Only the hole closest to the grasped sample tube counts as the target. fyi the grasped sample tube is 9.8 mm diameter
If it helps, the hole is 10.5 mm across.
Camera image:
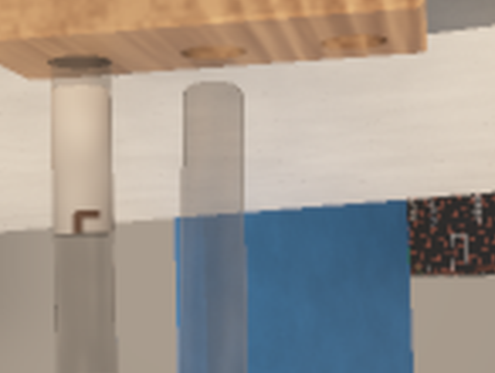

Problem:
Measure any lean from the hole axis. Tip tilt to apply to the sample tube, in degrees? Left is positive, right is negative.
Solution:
+2°
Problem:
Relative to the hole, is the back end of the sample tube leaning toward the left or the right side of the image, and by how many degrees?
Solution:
Toward the left side, 2 degrees
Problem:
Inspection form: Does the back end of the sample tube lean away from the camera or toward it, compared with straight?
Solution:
The back end leans 10° toward the camera.
